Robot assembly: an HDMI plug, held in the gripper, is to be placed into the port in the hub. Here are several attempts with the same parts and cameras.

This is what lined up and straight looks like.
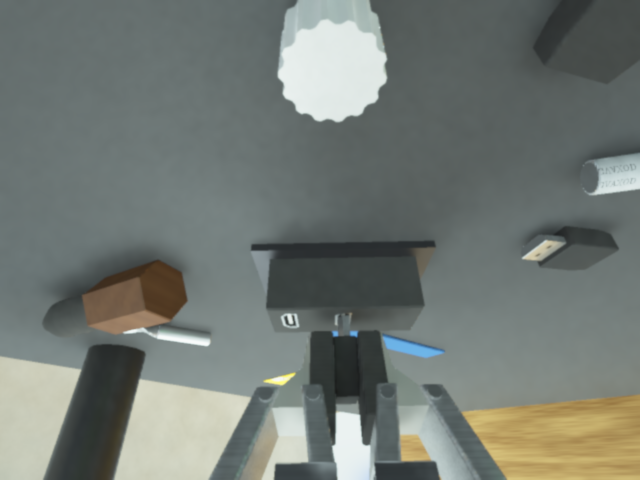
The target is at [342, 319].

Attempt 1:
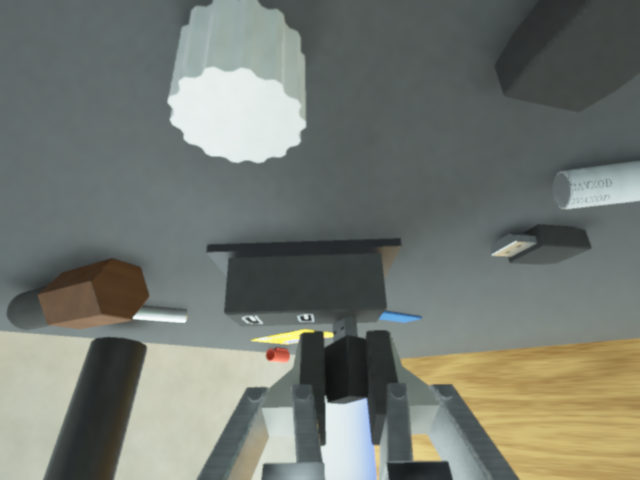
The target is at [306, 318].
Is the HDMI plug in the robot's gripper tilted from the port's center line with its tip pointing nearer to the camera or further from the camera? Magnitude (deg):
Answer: further, 10 degrees
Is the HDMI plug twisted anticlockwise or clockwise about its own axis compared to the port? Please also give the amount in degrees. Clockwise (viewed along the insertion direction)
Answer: clockwise, 29 degrees
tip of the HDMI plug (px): [342, 321]
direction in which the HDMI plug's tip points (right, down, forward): [-0.01, -0.84, 0.55]

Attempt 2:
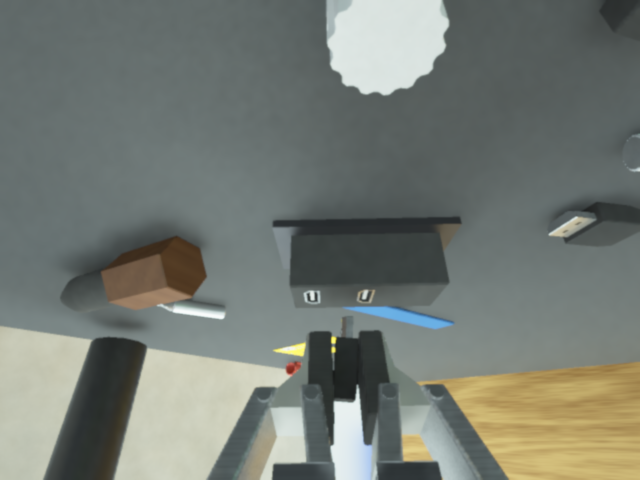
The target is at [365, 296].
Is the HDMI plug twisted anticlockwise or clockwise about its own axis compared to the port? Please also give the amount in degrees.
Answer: 0 degrees
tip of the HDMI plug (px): [346, 320]
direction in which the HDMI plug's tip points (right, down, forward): [0.08, -0.88, 0.47]

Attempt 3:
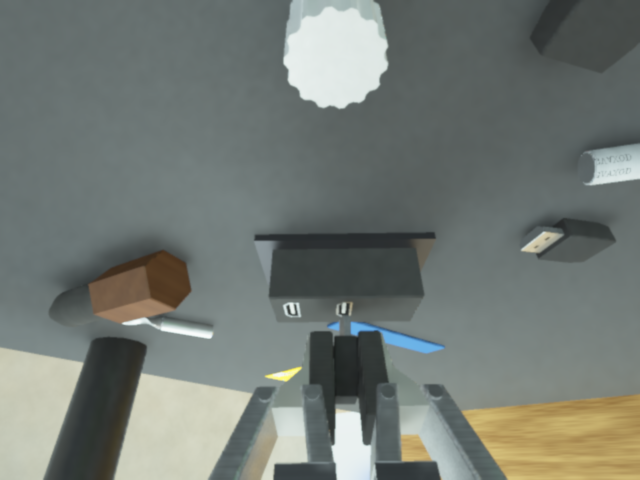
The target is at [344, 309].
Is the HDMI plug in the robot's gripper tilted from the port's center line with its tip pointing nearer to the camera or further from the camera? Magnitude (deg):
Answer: further, 1 degree
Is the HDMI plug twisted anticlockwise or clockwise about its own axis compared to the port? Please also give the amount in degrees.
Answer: 0 degrees
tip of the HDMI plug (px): [344, 321]
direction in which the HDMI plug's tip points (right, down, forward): [0.02, -0.83, 0.56]

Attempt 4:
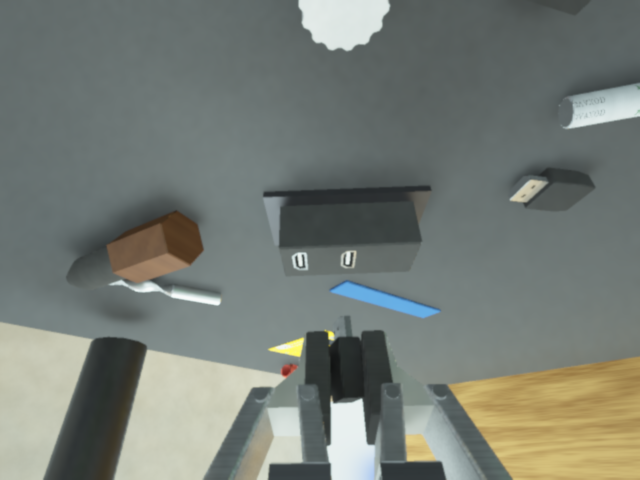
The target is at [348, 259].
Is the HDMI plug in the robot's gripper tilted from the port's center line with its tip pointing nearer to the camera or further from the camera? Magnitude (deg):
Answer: nearer, 2 degrees
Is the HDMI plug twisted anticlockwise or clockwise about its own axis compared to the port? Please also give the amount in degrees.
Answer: clockwise, 13 degrees
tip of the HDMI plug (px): [340, 320]
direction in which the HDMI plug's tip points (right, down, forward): [-0.06, -0.86, 0.50]
